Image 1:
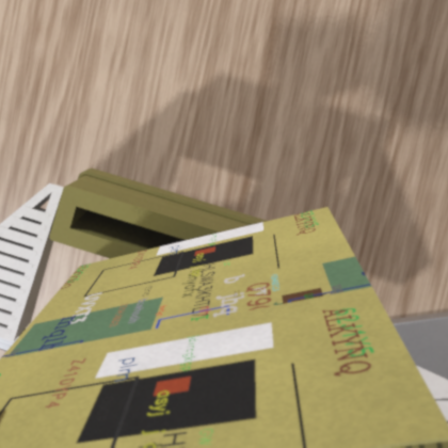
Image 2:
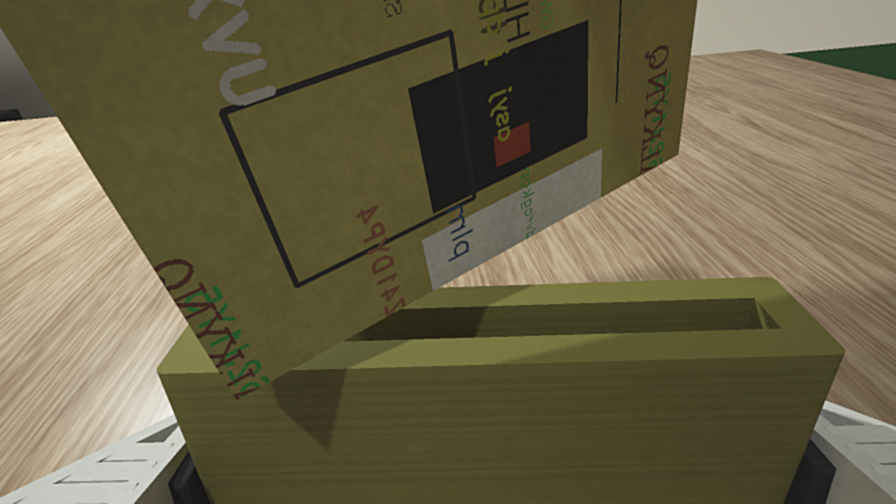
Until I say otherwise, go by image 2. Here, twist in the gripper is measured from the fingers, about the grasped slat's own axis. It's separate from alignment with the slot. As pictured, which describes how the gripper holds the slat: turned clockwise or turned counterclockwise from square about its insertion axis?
It's held turned counterclockwise from square.

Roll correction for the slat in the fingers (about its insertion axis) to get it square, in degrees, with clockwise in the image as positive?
16.6°

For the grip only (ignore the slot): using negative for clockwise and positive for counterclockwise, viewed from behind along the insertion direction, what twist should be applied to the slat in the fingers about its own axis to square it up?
-16.6°

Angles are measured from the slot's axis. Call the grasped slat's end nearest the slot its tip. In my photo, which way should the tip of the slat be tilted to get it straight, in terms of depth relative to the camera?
Toward the camera

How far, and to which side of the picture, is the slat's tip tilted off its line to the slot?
5.6° to the right

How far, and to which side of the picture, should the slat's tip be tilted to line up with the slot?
5.6° to the left

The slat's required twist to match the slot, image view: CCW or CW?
CW

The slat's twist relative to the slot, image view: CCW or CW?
CCW

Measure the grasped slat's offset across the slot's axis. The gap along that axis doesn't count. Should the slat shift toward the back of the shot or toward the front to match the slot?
Toward the front
